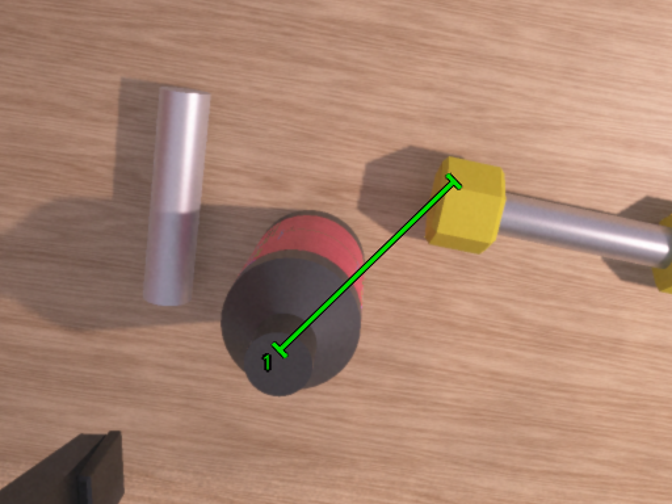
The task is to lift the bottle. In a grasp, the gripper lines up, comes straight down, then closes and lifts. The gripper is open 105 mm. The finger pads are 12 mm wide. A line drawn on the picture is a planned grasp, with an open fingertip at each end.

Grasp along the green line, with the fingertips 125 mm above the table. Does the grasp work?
No
